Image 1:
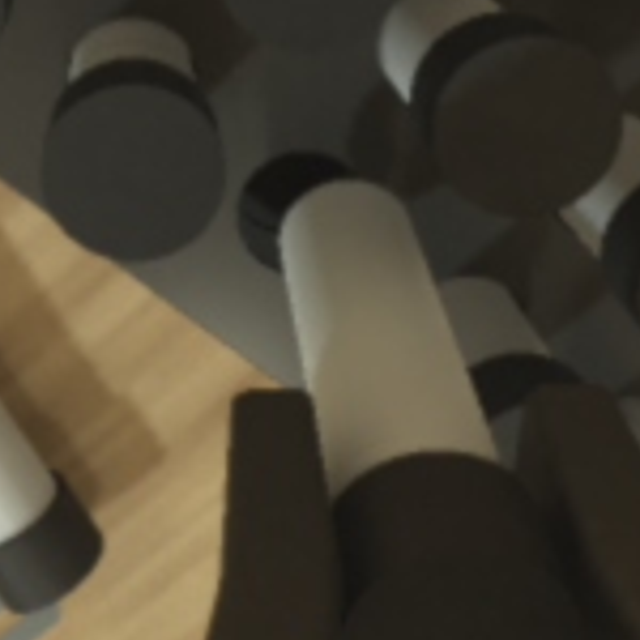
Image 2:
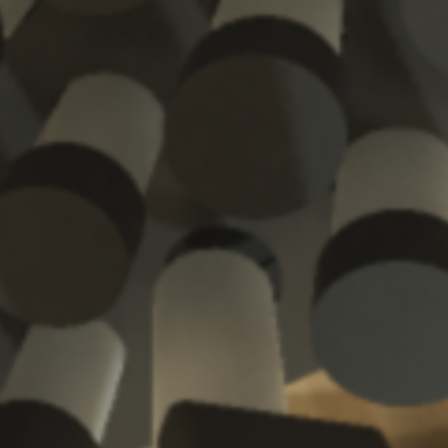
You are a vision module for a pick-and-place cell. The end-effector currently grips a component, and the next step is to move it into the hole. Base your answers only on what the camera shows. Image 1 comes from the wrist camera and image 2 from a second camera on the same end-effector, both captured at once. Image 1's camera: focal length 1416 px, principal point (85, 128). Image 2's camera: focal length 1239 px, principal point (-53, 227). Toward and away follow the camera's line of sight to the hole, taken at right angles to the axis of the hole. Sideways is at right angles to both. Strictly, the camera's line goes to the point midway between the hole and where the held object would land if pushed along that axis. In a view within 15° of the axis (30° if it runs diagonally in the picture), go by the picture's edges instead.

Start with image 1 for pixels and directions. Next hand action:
Tilt the component's tail end 3° right and 8° to the near side, pivoting on its tip. Shift the component 0.0035 m left. Then guide it straight in.
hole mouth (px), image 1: (302, 214)
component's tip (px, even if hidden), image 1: (344, 234)
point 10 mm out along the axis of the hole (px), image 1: (313, 244)
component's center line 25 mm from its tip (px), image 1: (381, 366)
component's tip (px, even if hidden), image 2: (212, 293)
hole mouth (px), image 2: (222, 278)
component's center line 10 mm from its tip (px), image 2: (215, 342)
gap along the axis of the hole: 0.0098 m
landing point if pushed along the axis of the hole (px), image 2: (221, 254)
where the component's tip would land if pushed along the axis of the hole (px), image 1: (331, 204)
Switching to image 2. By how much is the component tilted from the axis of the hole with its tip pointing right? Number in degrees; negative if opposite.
-9
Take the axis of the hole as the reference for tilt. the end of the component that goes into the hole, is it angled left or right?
left
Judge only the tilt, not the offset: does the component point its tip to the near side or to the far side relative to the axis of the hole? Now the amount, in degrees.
1° to the near side
